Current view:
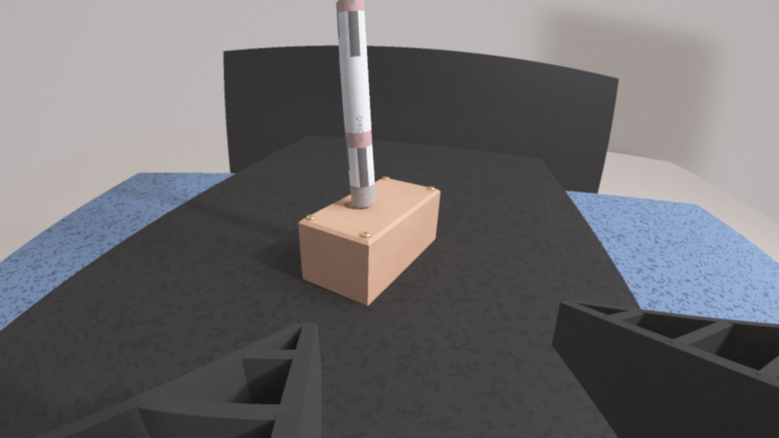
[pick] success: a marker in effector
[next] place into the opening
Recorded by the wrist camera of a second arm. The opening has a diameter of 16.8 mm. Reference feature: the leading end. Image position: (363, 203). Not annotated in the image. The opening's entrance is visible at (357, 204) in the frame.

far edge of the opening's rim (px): (357, 199)
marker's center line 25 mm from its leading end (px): (360, 166)
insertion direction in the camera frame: [-0.04, 0.91, 0.42]
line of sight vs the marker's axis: 66°
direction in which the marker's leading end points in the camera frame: [0.04, 0.89, 0.46]
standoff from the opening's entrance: 1.8 mm
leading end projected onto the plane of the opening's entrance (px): (363, 206)
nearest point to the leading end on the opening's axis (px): (357, 201)
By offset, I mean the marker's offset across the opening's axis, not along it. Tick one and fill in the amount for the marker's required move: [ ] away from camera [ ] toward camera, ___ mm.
Away from camera, 3.2 mm
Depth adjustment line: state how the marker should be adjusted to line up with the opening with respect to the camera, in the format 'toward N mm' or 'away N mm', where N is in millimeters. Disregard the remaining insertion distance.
away 3.2 mm
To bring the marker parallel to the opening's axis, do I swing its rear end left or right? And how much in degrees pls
right, 5°
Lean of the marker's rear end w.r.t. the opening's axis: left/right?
left
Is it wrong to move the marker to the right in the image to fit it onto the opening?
Yes
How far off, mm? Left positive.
-4.2 mm
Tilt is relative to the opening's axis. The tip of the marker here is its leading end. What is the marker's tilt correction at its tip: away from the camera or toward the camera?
The tip needs 2° toward the camera.
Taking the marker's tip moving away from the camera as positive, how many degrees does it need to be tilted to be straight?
-2°
